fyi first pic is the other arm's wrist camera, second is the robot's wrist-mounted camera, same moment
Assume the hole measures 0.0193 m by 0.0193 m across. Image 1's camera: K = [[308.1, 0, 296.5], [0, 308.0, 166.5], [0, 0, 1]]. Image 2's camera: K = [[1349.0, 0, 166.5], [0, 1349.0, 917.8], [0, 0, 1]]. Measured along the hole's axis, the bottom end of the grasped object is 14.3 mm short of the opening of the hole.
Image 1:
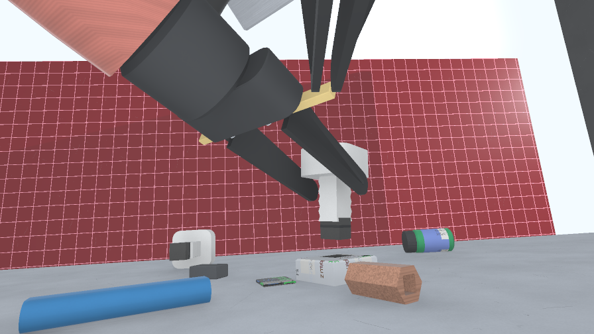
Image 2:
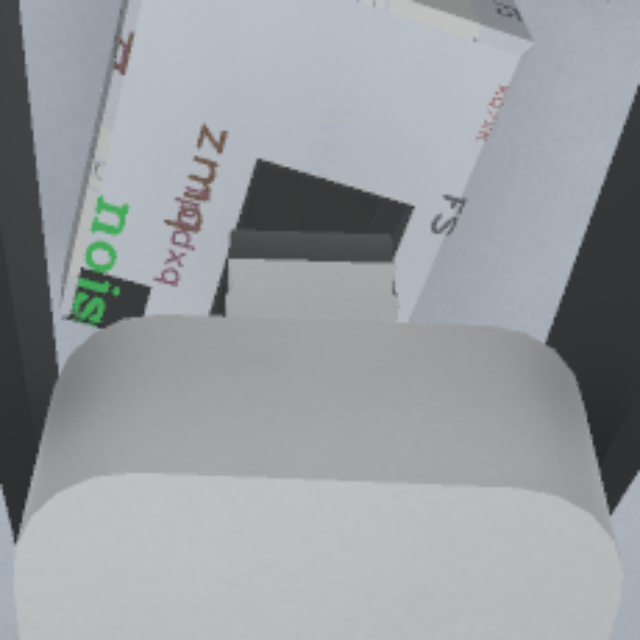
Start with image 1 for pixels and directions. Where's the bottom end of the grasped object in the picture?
[335, 238]
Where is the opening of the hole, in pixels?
[336, 255]
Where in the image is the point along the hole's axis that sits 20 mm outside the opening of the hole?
[334, 232]
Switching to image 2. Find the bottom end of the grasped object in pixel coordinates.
[304, 307]
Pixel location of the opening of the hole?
[307, 264]
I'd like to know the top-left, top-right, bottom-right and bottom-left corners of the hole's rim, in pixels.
[261, 167], [405, 211], [349, 352], [215, 314]
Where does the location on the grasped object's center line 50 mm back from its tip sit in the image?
[301, 548]
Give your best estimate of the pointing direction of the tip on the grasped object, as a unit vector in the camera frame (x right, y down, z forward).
[0.07, -0.77, 0.64]
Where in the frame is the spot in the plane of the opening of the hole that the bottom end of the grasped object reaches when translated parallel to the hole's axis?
[297, 255]
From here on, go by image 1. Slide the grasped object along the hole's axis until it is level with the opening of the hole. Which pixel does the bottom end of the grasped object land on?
[337, 256]
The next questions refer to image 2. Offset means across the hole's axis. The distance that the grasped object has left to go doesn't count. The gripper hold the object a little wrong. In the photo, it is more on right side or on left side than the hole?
Left side
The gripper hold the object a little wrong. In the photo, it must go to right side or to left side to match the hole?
Right side
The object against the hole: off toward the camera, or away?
toward the camera
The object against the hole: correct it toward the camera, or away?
away
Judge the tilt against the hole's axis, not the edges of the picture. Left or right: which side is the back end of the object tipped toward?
Left
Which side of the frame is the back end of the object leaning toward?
Left
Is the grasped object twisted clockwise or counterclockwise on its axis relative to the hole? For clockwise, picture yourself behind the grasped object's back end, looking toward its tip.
Counterclockwise
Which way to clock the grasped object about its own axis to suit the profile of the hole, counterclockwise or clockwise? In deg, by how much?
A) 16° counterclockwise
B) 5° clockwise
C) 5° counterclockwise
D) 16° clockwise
D
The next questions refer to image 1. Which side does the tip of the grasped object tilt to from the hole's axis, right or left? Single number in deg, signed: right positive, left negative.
-4
